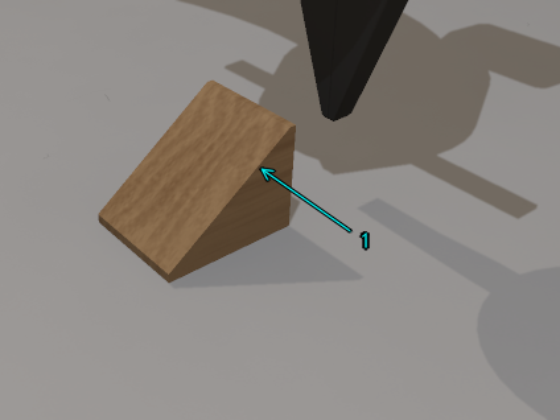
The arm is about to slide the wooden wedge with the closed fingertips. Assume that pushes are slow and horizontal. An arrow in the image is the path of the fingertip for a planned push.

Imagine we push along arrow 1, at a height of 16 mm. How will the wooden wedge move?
It slides, and turns counterclockwise by about 25° (seen from above).
